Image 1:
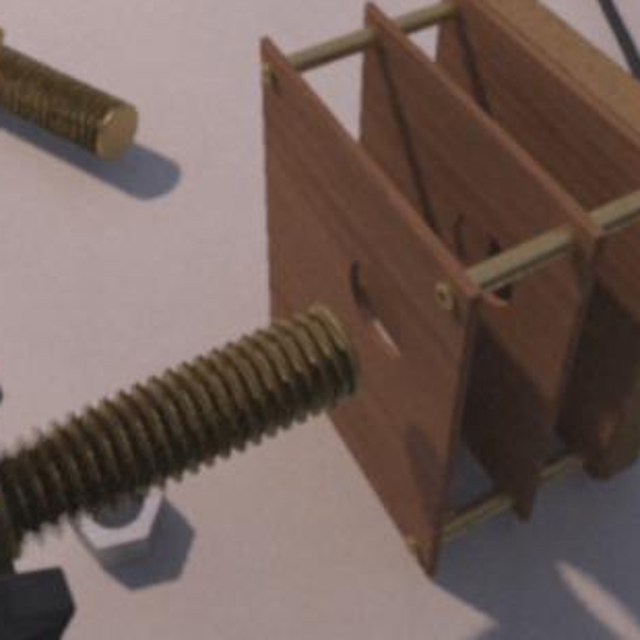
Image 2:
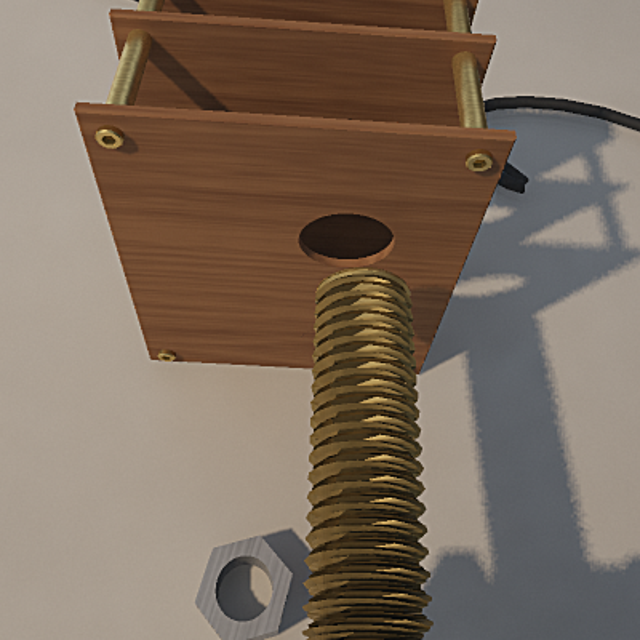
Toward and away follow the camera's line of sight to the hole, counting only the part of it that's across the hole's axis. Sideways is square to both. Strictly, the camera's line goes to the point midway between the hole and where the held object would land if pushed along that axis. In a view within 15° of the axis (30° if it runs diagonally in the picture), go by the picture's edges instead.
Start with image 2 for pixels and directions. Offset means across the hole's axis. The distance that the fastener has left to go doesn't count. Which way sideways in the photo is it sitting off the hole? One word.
right
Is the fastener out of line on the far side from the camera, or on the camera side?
On the far side from the camera, 1.8 mm.
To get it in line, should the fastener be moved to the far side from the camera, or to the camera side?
To the camera side, 1.8 mm.
